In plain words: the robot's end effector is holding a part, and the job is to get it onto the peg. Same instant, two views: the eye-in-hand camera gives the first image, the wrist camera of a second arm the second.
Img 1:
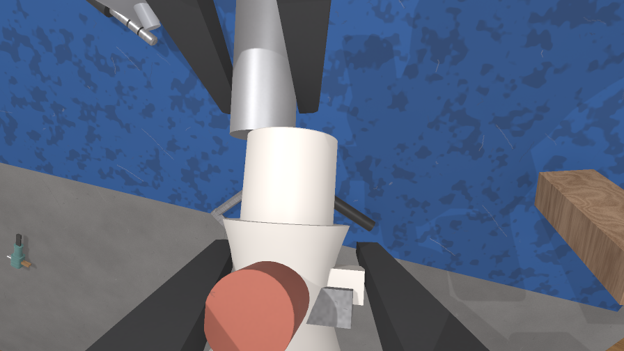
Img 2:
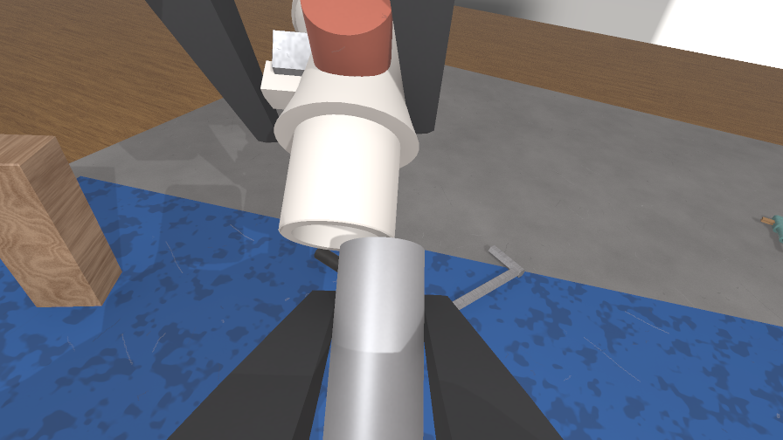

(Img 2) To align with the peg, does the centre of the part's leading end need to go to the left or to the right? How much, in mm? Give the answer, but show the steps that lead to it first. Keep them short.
Leading end at (337, 238), peg at (382, 250)
Gap along the axis ≈ 1.4 mm
Pushed straight on, it lands at (336, 243)
Its miss has a component of 46.0 px to the left
Scale that way ≈ 4.22 px/mm
Offset = 46.0 / 4.22 = 10.9 mm
Answer: 10.9 mm right
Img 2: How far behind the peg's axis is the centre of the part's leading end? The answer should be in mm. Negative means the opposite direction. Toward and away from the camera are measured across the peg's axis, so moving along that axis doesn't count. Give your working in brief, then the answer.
Img 2: leading end at (337, 238), peg at (382, 250)
Img 1: leading end at (293, 138), peg at (262, 136)
Let g be the gap along the axis, d the offset away from img 2's camera, and s the offset to the right in img 2
s ≈ -10.9 mm
In img 2 it looks 2.4 mm out along the axis: 0.96 g - 0.29 d - 0.02 s = 2.4
In img 1 it looks 0.1 mm out along the axis: 0.98 g + 0.17 d + 0.07 s = 0.1
Solving: g = 1.4 mm, d = -2.9 mm
Answer: -2.9
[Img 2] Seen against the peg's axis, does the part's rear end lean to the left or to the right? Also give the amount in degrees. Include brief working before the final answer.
Leading end at (337, 238)
50 mm back along its center line: (357, 62)
If it were straight, that would be at (352, 69)
The difference has a component of 4.2 px to the right
At about 3.63 px/mm, that's 4.2 / 3.63 = 1.2 mm
Its rear end leans asin(1.2 / 50) = 1° that way, so its leading end points to the left
Answer: 1° right
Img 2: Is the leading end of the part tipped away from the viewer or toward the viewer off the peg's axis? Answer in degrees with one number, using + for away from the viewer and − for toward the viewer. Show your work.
Leading end at (337, 238)
50 mm back along its center line: (357, 62)
If it were straight, that would be at (352, 69)
The difference has a component of 7.0 px toward the viewer
At about 2.55 px/mm, that's 7.0 / 2.55 = 2.7 mm
Its rear end leans asin(2.7 / 50) = 3° that way, so its leading end points away from the viewer
Answer: +3
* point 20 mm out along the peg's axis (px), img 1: (260, 199)
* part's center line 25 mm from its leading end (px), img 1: (287, 222)
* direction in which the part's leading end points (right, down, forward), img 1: [0.06, -0.99, 0.13]
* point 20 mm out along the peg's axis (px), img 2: (385, 176)
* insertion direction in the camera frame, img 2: [-0.03, 0.93, -0.37]
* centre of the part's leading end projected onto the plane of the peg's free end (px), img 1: (293, 134)
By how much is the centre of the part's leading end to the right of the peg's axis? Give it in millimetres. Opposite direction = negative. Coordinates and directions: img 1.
+9.3
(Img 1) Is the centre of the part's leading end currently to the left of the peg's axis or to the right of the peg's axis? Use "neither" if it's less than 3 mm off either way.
right
